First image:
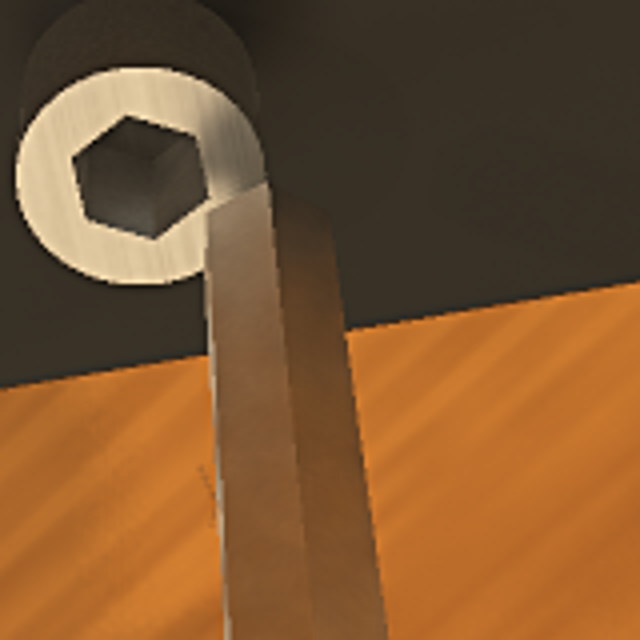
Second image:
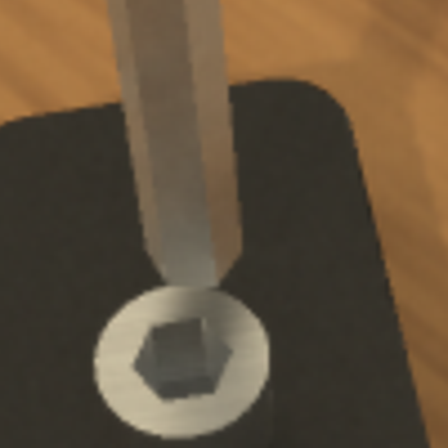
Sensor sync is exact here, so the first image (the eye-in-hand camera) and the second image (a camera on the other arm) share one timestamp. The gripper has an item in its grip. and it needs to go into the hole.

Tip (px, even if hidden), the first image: (266, 238)
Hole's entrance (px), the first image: (140, 178)
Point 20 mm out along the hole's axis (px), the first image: (142, 331)
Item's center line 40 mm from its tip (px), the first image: (301, 606)
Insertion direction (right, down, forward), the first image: [0.00, -0.43, 0.90]
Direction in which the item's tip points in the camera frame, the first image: [0.00, -0.43, 0.90]
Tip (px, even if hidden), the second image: (195, 253)
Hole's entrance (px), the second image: (182, 359)
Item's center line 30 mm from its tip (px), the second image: (171, 66)
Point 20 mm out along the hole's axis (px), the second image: (165, 248)
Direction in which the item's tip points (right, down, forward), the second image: [0.06, 0.61, 0.79]
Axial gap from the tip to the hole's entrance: 6 mm
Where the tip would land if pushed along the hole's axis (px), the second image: (199, 286)
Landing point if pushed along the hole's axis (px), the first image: (261, 193)
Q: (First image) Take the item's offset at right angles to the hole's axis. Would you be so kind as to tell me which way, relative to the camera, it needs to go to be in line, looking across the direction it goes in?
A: Toward the camera
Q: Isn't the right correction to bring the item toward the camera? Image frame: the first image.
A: Yes
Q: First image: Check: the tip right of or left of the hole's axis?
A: Right
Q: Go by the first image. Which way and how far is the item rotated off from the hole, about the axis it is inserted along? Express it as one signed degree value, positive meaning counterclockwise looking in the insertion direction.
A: -11°
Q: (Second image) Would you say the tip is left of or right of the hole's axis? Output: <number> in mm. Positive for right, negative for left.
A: 3
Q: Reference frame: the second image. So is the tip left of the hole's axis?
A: No
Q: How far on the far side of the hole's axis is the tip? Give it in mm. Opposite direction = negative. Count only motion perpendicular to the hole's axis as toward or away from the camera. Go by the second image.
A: 8
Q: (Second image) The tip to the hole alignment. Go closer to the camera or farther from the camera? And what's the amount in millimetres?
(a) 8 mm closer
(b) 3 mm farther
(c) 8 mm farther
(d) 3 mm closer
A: a
